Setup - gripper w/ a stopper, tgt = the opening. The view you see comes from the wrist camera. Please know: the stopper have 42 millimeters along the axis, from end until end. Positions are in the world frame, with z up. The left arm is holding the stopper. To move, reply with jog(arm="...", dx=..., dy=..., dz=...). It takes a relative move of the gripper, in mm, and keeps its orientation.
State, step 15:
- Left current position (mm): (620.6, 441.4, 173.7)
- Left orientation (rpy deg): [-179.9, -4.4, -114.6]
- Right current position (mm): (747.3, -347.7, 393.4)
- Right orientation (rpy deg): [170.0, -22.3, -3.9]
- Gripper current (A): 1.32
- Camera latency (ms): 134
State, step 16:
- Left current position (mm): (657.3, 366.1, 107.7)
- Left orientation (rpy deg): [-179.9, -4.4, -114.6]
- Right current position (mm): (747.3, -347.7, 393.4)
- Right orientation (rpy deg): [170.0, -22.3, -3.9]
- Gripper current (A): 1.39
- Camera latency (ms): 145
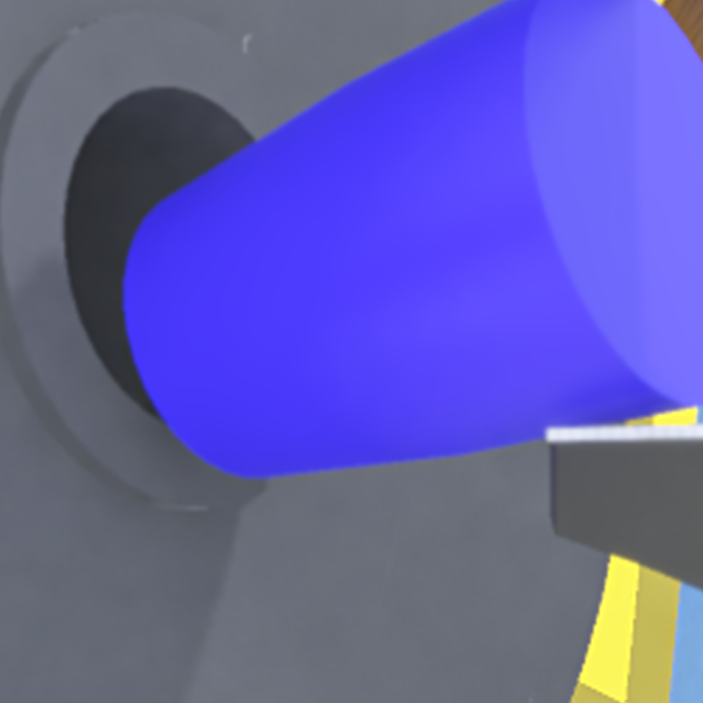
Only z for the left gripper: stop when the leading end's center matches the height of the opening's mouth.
jog(arm="left", dx=0.0, dy=0.0, dz=-4.4)

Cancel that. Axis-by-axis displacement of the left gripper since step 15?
(36.7, -75.3, -66.0)
